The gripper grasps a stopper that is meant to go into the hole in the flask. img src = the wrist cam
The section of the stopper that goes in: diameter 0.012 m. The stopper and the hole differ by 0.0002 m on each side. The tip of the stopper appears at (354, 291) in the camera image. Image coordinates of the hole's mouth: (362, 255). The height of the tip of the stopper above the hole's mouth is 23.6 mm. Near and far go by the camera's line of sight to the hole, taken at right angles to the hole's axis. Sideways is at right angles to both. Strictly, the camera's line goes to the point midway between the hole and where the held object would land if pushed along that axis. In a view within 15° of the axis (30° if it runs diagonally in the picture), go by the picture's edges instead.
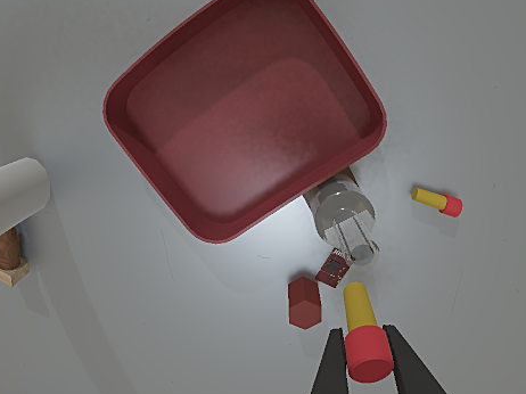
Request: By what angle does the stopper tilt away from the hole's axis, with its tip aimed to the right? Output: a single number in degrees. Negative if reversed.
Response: 4
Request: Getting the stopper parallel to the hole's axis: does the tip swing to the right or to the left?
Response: left
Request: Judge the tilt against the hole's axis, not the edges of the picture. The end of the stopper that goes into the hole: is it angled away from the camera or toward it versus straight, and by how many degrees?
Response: Toward the camera, 6°
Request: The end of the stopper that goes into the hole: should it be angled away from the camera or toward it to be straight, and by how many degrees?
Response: Away from the camera, 6°
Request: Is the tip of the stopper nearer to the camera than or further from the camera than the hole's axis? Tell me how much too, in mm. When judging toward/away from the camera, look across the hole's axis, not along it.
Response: further, 2 mm
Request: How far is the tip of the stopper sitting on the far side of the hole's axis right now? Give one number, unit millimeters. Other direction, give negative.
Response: 2
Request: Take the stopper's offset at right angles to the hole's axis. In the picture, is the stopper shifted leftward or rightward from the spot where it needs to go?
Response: It's shifted leftward.
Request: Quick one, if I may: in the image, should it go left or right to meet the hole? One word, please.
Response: right
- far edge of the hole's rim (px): (366, 265)
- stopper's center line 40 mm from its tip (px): (369, 361)
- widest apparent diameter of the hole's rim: 24 px
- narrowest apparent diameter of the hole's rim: 21 px
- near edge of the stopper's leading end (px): (350, 282)
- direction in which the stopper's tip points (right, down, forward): [0.01, -0.57, 0.82]
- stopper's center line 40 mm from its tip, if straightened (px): (374, 351)
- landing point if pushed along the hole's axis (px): (345, 266)
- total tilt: 8°
